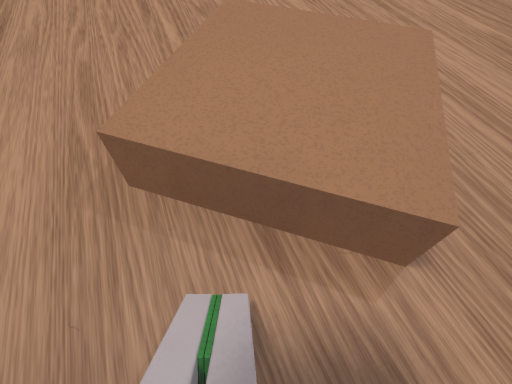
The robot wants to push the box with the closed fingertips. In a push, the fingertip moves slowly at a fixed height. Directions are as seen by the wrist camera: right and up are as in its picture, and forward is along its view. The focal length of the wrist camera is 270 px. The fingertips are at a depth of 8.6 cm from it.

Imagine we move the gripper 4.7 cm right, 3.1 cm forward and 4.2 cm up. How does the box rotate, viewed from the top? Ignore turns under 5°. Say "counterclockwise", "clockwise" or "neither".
counterclockwise
